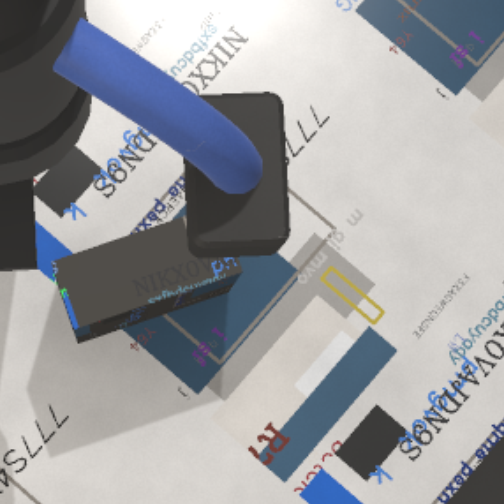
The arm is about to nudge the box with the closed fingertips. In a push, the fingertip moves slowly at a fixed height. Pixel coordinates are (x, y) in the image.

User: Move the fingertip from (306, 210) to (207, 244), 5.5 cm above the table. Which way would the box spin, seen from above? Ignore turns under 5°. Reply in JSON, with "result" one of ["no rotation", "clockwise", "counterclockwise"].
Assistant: {"result": "no rotation"}
